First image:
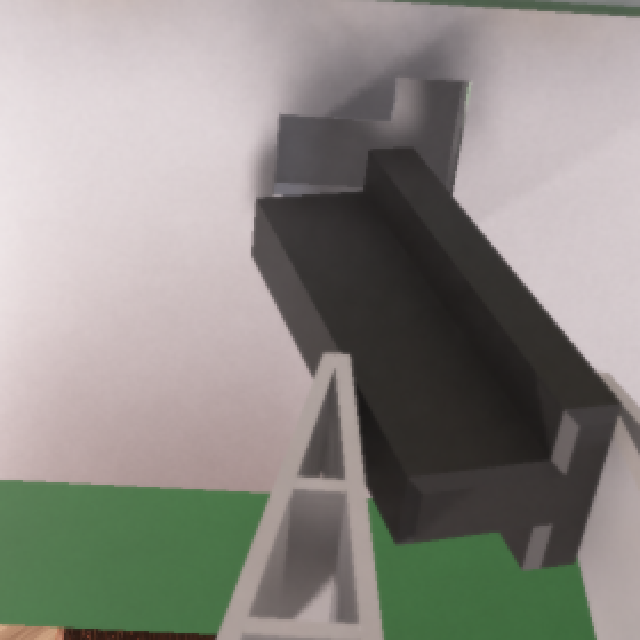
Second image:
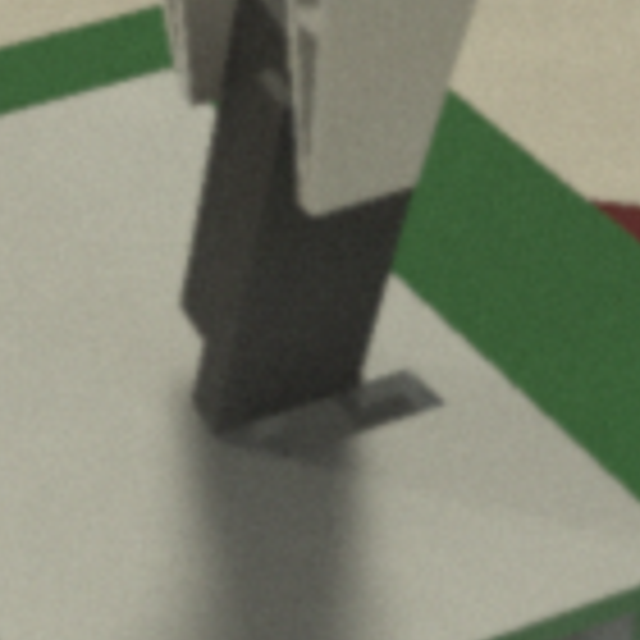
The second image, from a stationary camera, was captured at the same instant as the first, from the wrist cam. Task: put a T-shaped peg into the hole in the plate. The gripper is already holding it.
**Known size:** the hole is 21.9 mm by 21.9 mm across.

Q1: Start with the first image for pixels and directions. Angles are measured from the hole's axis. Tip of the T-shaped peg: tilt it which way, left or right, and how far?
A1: 14° to the right
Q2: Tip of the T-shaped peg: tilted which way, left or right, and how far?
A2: 14° to the left
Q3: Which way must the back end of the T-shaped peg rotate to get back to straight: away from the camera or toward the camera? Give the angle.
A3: Toward the camera, 5°
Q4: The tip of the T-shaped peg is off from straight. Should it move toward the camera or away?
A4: away
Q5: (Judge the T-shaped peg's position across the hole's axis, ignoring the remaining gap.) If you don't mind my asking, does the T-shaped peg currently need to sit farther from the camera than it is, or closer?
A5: closer
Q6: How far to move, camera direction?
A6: 5.4 mm toward the camera.
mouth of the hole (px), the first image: [366, 162]
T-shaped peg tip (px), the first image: [326, 217]
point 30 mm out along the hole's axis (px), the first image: [389, 286]
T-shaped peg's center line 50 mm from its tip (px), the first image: [489, 479]
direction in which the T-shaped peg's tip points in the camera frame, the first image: [-0.25, -0.55, 0.80]
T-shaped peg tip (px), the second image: [245, 359]
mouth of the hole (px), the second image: [313, 380]
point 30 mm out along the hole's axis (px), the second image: [327, 161]
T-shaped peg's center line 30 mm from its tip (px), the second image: [285, 179]
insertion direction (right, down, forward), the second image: [0.04, 0.76, 0.65]
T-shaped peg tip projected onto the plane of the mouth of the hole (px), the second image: [244, 376]
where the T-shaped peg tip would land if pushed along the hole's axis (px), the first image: [325, 208]
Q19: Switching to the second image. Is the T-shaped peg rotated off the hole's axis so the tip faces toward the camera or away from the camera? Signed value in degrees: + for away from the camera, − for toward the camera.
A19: 13
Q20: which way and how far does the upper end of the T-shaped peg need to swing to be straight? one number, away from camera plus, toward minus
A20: +13°
